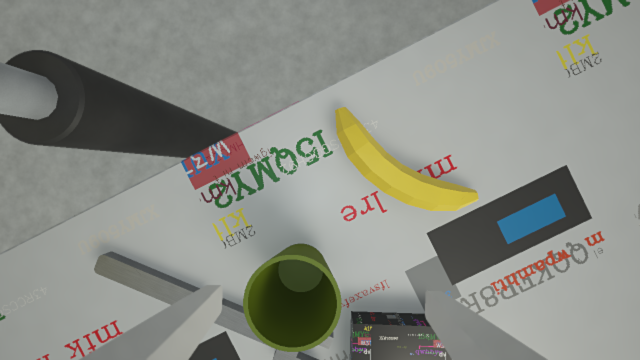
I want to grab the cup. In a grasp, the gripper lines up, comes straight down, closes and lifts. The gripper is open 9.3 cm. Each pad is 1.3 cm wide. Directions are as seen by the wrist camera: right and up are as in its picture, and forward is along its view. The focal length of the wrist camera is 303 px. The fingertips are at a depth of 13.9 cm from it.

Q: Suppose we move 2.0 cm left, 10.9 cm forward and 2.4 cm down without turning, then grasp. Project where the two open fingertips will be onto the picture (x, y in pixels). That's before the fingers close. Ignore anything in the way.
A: [241, 274] and [354, 277]

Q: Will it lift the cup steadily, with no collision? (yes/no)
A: yes

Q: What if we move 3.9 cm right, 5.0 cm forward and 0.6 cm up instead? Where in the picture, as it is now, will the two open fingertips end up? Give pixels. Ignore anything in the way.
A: [310, 256] and [459, 260]
